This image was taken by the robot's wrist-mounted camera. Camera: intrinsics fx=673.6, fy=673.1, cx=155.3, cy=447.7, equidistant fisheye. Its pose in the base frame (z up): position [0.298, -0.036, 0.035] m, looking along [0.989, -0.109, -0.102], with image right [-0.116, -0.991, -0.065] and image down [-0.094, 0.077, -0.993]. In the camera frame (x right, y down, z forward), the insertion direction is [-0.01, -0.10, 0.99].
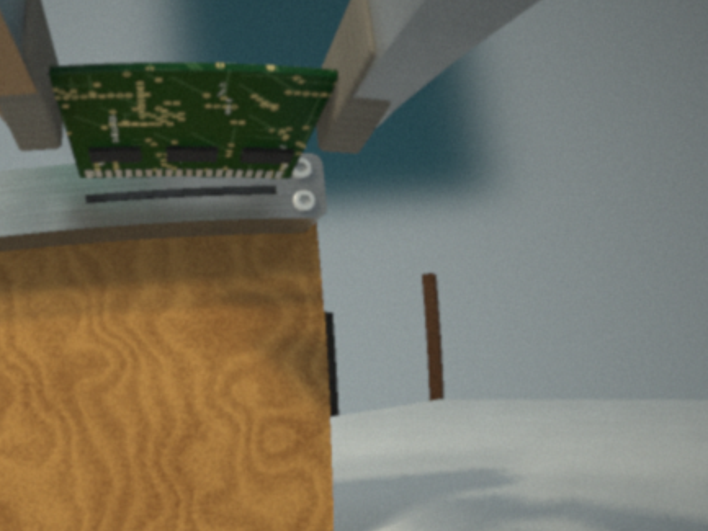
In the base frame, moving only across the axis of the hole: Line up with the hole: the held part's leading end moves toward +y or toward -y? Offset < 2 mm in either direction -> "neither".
neither
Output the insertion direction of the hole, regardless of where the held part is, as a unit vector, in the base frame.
[0.99, -0.11, 0.00]
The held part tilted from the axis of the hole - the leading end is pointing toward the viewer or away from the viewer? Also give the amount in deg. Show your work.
If it were straight, the held part would be seen about 18° from end-on
It's seen about 23° from end-on
Its back end leans 23 - 18 = 5° away from the viewer, so its leading end points toward the viewer
So: Toward, 5 degrees
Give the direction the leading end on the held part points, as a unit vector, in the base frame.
[0.99, -0.12, -0.10]
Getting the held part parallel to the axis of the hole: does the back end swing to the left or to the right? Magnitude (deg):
Right, 2 degrees
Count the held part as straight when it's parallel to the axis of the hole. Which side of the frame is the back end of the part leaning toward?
Left
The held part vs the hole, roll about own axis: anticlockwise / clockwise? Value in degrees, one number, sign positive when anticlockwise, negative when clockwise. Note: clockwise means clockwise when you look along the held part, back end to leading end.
-3
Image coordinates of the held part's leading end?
(185, 173)
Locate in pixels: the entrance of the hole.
(181, 192)
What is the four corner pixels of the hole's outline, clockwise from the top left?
(85, 194), (276, 185), (277, 194), (85, 203)
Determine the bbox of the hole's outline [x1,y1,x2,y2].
[85, 185, 277, 203]
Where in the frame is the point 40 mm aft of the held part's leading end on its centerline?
(194, 72)
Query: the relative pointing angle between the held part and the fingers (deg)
0 degrees
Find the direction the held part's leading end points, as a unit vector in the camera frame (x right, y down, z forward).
[0.01, -0.01, 1.00]
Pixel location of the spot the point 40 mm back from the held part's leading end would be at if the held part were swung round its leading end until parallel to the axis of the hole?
(200, 94)
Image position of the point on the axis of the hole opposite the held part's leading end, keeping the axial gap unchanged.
(185, 173)
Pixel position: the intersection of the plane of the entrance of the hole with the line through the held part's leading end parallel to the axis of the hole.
(181, 193)
